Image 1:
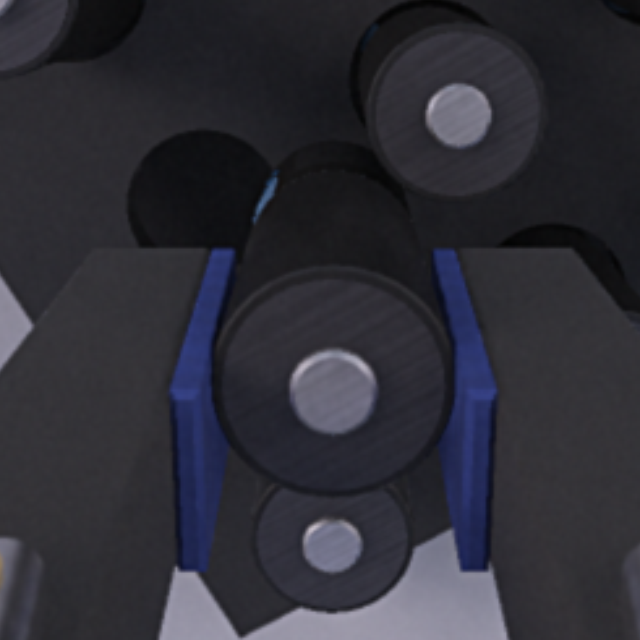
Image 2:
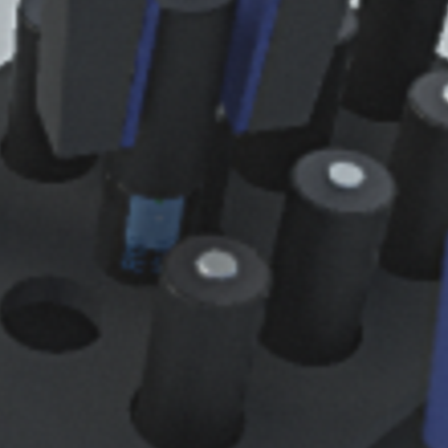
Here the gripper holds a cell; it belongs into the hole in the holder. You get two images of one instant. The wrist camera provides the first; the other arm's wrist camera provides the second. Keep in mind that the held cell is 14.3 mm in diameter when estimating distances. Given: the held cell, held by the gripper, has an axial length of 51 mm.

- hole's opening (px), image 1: (205, 207)
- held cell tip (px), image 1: (333, 212)
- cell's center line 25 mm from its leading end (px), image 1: (333, 277)
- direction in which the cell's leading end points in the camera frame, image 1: [0.00, -0.24, 0.97]
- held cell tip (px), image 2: (141, 255)
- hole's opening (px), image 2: (52, 313)
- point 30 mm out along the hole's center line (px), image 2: (69, 165)
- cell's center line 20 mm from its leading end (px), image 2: (157, 155)
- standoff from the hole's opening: 8.5 mm
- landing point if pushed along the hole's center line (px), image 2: (134, 295)
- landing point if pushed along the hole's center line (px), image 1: (333, 196)

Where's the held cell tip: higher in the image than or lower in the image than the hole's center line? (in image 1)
higher

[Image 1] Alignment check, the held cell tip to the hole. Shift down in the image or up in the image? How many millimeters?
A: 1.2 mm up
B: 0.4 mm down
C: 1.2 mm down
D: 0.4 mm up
C

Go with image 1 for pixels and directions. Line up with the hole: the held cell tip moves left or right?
left

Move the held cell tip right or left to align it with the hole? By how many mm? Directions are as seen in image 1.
13.4 mm left

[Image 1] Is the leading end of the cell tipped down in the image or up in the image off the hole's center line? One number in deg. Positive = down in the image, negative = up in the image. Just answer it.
0

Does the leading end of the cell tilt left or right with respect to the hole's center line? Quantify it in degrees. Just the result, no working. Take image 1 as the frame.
0°

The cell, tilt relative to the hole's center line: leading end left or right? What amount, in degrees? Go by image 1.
0°
